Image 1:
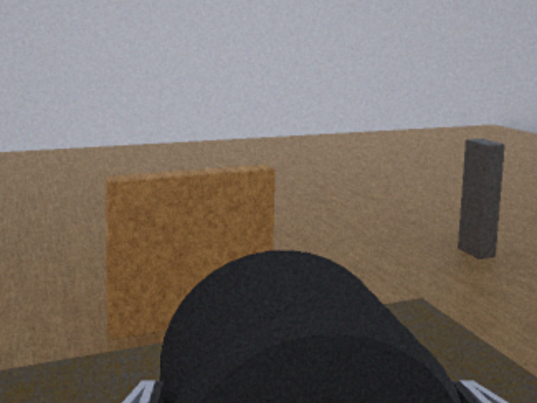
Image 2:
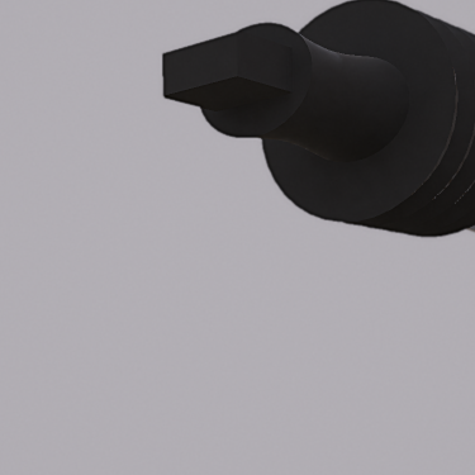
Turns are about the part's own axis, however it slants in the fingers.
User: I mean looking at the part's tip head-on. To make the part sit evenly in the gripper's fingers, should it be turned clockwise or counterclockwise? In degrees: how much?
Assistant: 4.7° counterclockwise

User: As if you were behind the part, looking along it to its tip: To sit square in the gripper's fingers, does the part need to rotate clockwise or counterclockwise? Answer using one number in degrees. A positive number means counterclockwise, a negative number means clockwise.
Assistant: -4.7

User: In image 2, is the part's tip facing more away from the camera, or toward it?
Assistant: Toward

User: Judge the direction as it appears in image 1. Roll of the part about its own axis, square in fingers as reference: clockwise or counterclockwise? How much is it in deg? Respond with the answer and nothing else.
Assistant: 4.7° counterclockwise
